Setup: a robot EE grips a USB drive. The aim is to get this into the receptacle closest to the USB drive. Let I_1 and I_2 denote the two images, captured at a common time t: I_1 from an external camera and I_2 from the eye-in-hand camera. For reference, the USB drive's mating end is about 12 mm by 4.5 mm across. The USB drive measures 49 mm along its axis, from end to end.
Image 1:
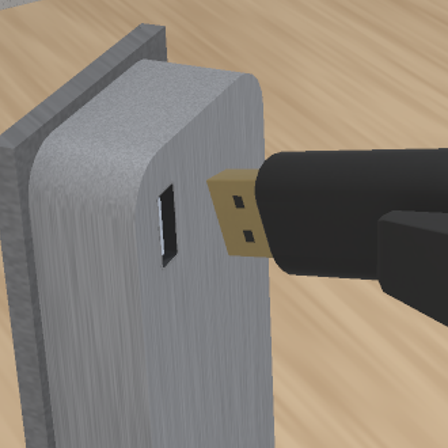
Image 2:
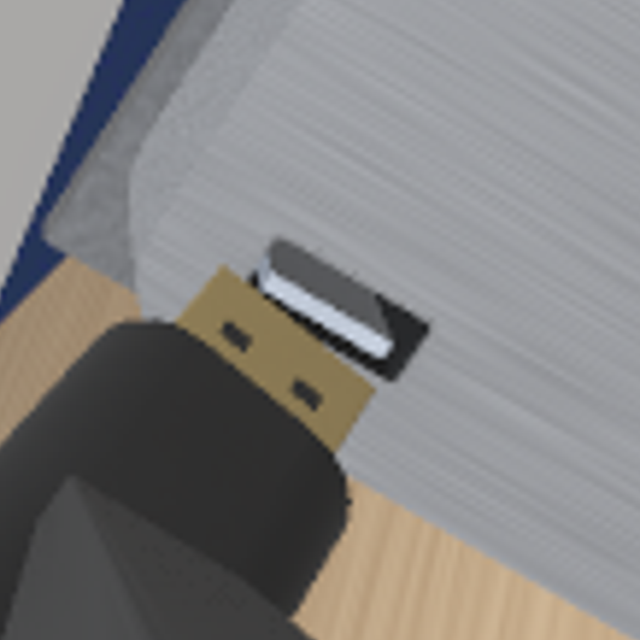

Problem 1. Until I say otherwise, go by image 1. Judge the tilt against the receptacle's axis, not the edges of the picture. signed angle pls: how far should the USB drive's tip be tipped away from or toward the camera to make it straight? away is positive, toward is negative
-24°

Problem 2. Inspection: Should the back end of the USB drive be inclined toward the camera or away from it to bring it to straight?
The back end should be inclined 24° away from the camera.

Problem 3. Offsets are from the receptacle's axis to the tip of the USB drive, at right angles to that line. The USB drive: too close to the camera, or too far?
Too close

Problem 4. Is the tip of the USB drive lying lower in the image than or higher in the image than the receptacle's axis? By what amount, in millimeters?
higher, 3.6 mm

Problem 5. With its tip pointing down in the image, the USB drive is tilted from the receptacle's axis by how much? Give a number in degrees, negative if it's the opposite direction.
6
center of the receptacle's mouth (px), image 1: [167, 226]
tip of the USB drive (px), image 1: [227, 212]
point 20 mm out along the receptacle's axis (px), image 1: [291, 250]
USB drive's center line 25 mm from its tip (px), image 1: [356, 215]
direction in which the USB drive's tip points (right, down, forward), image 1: [-0.55, -0.05, 0.83]
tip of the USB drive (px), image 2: [281, 348]
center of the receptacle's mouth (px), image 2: [335, 309]
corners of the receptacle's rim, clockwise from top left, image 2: [277, 233], [434, 325], [394, 384], [237, 293]
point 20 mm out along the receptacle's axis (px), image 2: [378, 440]
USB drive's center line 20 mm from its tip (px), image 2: [164, 508]
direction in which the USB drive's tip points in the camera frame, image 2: [0.41, -0.26, 0.88]
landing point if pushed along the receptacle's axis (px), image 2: [265, 285]
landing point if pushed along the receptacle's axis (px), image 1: [162, 200]

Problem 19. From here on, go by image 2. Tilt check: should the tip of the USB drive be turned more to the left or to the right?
left

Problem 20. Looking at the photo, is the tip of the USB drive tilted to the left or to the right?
To the right.
